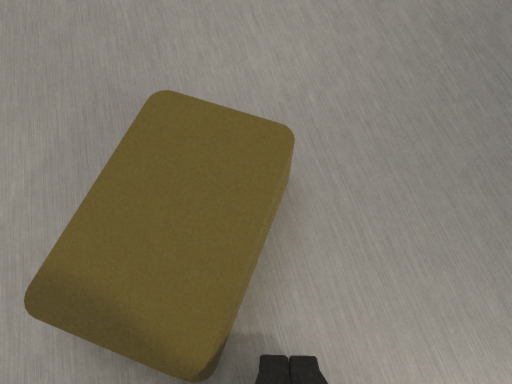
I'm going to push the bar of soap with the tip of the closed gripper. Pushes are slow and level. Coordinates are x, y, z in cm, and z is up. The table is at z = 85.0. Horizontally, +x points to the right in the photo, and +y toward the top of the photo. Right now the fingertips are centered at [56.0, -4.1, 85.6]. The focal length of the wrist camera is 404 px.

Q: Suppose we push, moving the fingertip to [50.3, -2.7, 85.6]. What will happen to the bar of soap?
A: It slides, and turns clockwise by about 35° (seen from above).

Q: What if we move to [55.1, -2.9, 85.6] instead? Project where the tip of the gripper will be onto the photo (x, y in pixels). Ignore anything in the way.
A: [258, 336]

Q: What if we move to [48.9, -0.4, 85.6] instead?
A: [85, 262]

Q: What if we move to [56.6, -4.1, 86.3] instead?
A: [309, 374]
